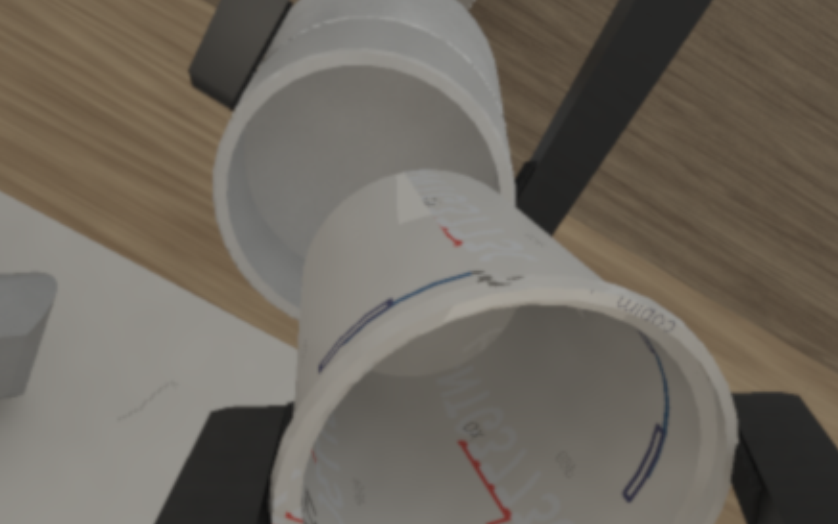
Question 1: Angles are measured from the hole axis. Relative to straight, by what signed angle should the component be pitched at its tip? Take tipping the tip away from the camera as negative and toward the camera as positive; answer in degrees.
-3°
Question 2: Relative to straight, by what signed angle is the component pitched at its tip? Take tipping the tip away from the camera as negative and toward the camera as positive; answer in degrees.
+3°
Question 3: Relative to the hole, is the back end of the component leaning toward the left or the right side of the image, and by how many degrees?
Toward the right side, 13 degrees
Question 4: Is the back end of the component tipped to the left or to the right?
right
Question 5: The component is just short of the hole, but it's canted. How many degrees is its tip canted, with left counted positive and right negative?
+13°
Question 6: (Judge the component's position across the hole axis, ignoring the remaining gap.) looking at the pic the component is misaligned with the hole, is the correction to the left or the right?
to the left
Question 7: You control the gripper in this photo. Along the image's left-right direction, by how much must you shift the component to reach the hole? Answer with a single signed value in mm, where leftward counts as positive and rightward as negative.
+7.2 mm
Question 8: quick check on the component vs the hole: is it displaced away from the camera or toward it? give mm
toward the camera, 1.5 mm
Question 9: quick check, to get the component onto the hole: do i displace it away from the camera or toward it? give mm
away from the camera, 1.5 mm
